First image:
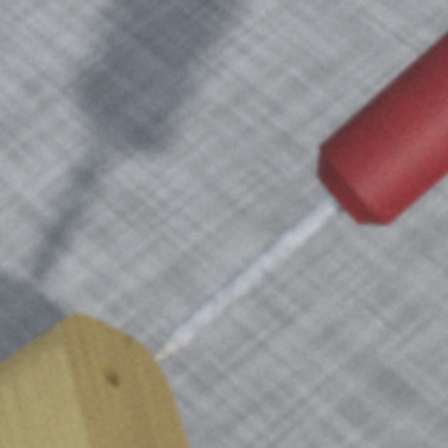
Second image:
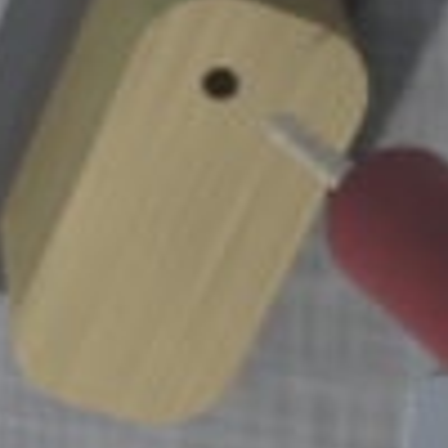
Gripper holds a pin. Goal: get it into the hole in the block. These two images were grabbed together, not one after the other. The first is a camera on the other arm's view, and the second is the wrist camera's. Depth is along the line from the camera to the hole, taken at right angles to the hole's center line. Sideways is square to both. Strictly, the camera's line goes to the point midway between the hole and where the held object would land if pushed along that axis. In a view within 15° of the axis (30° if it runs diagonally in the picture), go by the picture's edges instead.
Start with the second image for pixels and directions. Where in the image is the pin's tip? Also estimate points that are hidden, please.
(267, 113)
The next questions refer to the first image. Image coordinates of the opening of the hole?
(110, 374)
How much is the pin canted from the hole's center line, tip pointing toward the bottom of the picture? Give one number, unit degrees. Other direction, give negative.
8
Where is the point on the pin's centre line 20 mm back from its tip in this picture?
(309, 224)
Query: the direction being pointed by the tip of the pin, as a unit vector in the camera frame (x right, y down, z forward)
[-0.71, 0.62, 0.33]
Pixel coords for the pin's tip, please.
(155, 359)
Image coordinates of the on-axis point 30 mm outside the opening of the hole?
(358, 211)
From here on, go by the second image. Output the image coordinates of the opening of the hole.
(220, 84)
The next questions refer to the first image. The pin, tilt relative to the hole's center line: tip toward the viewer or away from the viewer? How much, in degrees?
toward, 14°
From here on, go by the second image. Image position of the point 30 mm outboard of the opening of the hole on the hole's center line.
(272, 294)
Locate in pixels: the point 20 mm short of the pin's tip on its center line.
(366, 194)
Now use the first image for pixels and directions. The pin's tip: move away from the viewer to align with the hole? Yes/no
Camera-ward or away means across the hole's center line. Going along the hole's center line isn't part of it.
no
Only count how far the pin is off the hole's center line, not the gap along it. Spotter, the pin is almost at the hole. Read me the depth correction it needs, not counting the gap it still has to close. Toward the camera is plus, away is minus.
+2.8 mm
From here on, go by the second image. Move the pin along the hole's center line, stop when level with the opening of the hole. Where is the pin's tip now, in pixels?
(261, 89)
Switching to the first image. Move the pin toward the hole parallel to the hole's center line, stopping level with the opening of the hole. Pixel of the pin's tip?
(127, 377)
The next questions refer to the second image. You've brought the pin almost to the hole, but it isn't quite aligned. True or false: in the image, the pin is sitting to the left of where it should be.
False
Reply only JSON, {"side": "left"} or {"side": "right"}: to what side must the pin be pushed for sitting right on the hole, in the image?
{"side": "left"}
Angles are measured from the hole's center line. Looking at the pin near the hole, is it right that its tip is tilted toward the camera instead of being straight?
No
